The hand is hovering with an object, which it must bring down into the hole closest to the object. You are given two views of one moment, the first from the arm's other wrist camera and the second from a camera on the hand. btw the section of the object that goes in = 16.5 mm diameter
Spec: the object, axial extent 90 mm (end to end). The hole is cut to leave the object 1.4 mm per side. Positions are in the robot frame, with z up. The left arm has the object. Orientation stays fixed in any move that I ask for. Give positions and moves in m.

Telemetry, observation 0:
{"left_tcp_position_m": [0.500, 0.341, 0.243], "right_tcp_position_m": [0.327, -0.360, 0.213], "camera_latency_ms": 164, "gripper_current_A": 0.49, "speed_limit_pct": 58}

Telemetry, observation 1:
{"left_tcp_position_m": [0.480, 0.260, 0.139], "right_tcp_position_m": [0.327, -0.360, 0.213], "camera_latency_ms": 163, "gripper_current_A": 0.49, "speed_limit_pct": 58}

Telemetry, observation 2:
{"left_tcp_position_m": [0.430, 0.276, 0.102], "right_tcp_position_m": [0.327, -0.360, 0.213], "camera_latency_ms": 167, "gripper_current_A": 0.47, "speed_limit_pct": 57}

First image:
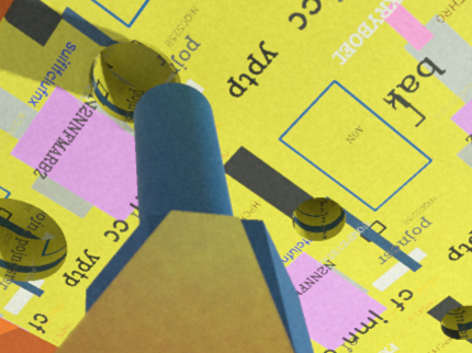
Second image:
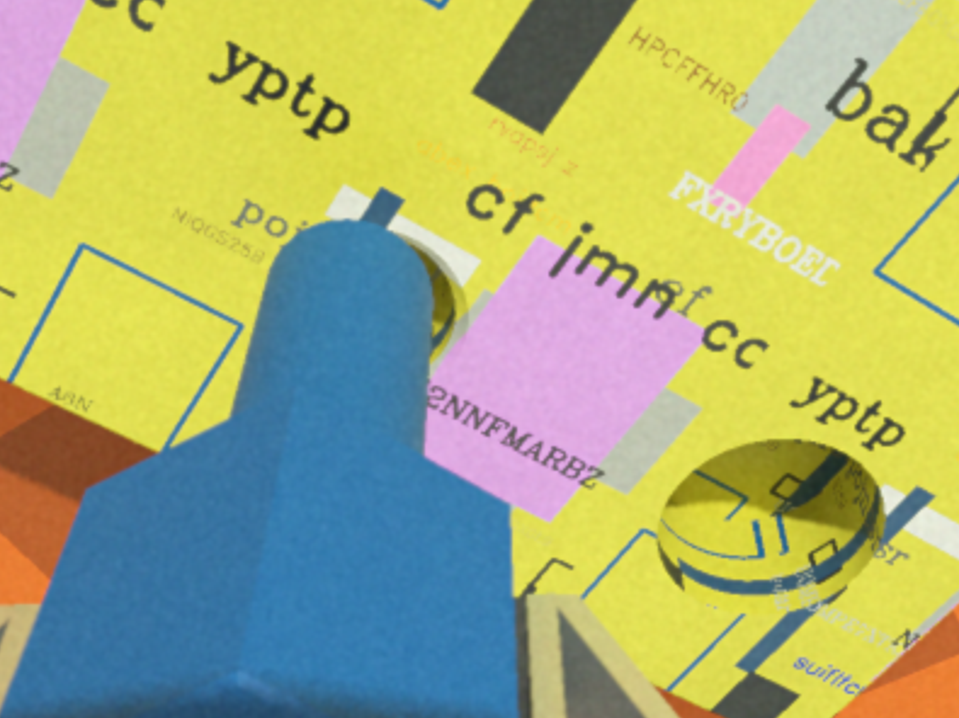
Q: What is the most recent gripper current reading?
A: 0.47 A
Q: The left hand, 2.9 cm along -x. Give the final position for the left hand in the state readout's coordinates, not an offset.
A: [0.401, 0.276, 0.102]
